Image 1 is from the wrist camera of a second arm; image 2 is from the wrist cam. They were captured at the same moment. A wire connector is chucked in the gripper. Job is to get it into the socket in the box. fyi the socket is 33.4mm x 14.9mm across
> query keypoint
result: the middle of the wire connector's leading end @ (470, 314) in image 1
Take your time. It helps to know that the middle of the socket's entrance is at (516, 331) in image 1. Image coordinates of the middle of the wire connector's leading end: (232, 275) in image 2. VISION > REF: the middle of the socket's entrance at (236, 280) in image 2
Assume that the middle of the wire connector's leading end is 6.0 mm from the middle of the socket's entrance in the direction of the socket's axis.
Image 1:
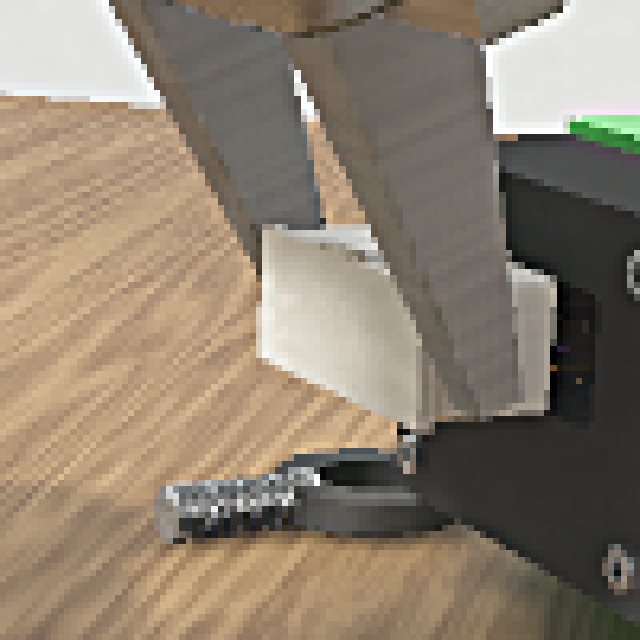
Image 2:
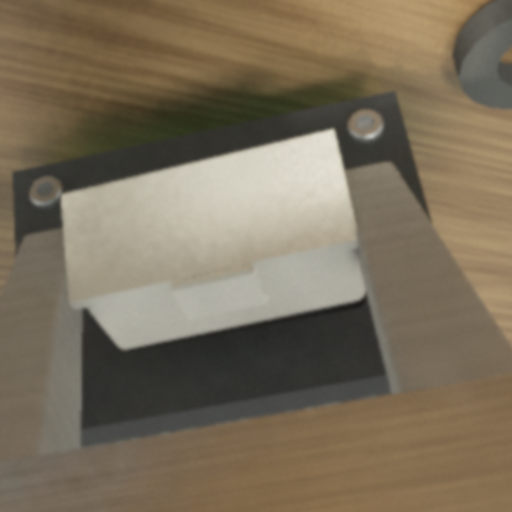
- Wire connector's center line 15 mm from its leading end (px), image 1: (353, 323)
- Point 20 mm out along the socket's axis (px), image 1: (357, 342)
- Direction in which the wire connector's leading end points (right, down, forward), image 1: [0.83, -0.15, 0.54]
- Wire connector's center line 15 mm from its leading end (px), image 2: (206, 223)
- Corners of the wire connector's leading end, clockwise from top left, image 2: (108, 254), (344, 200), (367, 298), (117, 351)
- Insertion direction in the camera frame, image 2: [0.21, 0.51, 0.83]
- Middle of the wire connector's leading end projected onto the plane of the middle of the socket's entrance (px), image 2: (239, 294)
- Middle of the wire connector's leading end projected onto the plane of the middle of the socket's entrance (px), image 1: (517, 311)
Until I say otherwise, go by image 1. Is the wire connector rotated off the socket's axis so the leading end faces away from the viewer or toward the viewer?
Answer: Away
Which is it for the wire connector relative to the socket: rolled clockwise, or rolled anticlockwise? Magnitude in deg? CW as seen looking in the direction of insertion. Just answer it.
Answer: 0.0°
